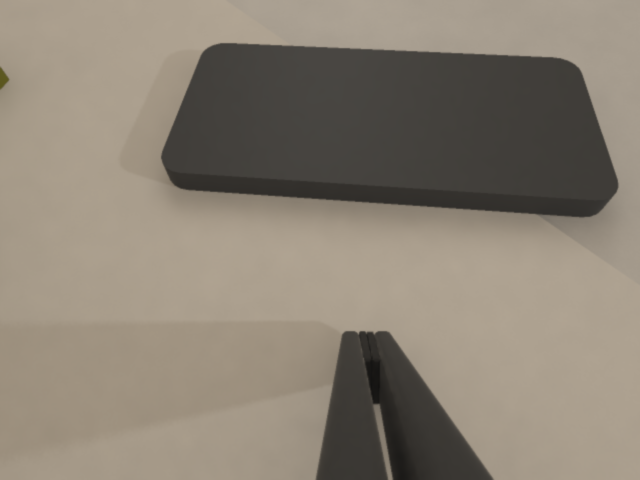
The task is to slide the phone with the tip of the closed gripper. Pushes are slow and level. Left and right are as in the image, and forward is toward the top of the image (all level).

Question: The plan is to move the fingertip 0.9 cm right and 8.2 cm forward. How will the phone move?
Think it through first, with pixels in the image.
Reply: The push goes from (365, 350) to (378, 140).
In the image, it goes mostly up.
The center of mass is at (382, 119).
The push's line passes through the center of mass.
Pushing up, through the center of mass, slides it with almost no turn.
Answer: It slides along with almost no turn.

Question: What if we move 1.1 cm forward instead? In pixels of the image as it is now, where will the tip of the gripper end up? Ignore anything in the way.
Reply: (363, 313)

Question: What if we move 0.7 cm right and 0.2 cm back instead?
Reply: (391, 356)

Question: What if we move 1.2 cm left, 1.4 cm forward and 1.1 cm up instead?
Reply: (322, 289)
